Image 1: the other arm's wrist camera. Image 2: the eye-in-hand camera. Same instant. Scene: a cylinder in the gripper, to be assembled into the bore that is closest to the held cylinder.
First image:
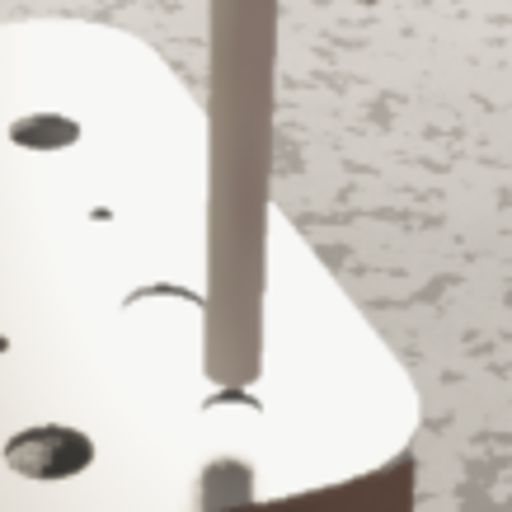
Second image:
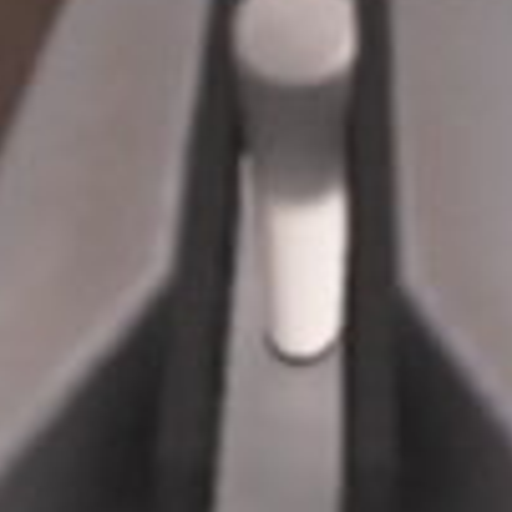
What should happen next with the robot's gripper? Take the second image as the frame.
It's lined up and straight, so push it straight in.
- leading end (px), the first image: (232, 373)
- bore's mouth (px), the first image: (231, 408)
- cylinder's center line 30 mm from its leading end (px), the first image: (241, 77)
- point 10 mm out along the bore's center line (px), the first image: (234, 316)
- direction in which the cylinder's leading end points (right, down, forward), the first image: [-0.08, 0.83, 0.55]
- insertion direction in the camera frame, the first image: [-0.07, 0.83, 0.55]
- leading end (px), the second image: (300, 317)
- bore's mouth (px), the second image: (300, 328)
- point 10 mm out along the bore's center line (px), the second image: (300, 299)
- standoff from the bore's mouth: 4 mm
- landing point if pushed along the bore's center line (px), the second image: (300, 328)
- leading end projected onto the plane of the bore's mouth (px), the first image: (231, 407)
